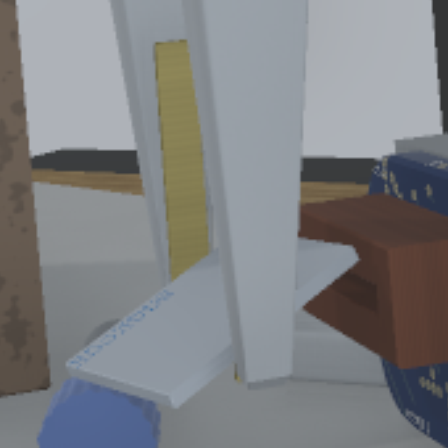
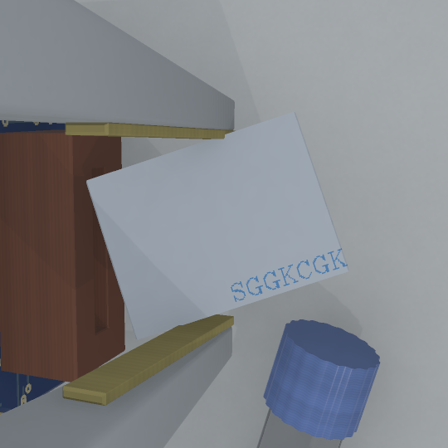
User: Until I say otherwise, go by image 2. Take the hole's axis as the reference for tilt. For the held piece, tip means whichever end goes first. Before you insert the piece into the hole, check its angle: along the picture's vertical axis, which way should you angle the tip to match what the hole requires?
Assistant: Up
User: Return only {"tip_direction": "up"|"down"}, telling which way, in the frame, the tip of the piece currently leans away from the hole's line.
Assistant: {"tip_direction": "down"}
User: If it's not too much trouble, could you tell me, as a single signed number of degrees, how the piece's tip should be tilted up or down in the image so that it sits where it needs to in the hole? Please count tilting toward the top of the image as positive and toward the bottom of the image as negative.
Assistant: +22.4°
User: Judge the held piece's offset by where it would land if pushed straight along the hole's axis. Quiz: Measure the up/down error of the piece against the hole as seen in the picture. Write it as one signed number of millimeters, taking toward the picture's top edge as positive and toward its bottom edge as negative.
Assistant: -1.2 mm
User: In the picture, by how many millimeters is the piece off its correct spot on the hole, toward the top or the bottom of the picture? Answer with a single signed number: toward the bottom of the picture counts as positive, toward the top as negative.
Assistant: +1.2 mm
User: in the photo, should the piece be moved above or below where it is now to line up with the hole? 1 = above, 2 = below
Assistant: 1
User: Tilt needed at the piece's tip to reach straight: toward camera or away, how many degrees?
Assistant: Away, 18.9°
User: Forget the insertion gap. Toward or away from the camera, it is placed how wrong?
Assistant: Too much toward the camera
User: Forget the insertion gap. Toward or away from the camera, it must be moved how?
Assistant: Away from the camera
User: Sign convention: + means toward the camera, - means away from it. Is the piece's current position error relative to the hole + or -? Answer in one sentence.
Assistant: The error is +.
